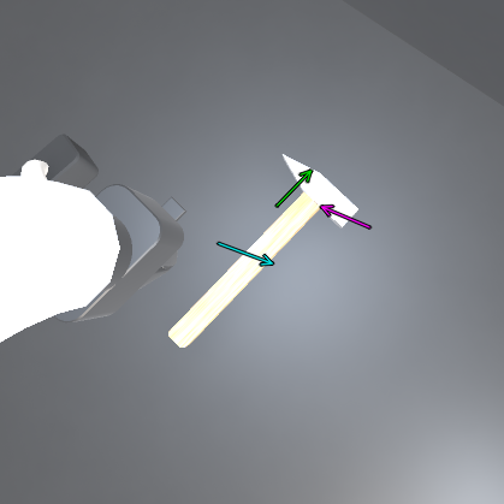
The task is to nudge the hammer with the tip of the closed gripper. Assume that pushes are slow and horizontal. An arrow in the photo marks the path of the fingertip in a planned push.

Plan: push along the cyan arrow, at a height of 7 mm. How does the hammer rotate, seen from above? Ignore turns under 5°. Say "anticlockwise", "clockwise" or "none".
anticlockwise
